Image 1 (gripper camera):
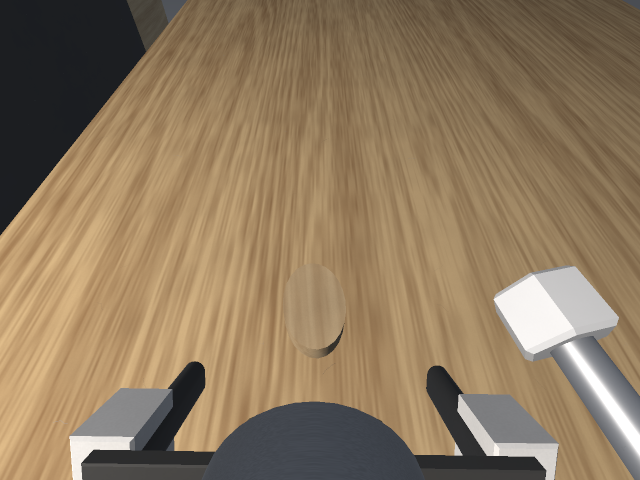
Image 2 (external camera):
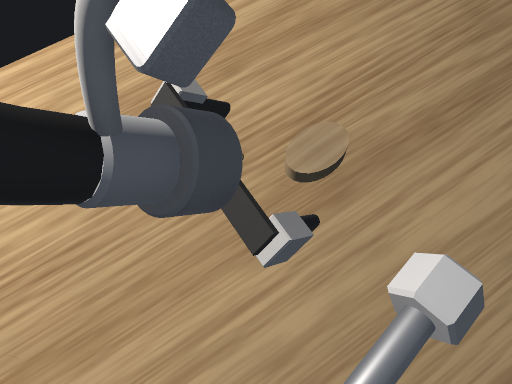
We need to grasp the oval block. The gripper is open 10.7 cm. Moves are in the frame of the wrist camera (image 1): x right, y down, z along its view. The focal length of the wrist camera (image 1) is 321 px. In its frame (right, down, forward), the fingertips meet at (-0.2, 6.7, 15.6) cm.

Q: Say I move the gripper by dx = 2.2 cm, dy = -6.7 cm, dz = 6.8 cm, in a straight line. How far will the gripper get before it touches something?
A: All the way
